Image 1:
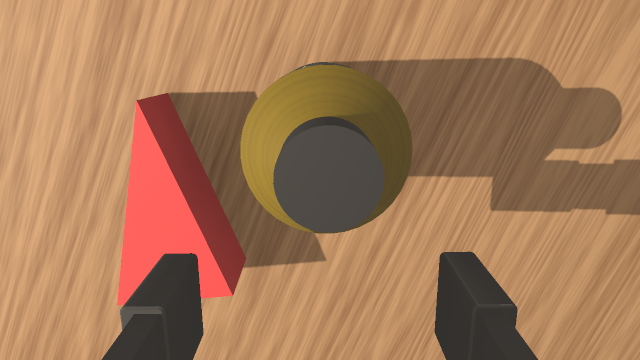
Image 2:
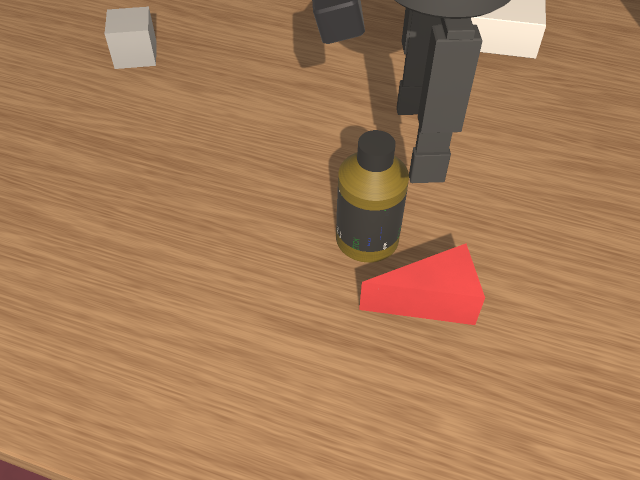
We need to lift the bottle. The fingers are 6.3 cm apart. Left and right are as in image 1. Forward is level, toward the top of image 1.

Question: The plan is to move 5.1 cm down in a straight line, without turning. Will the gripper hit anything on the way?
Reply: No
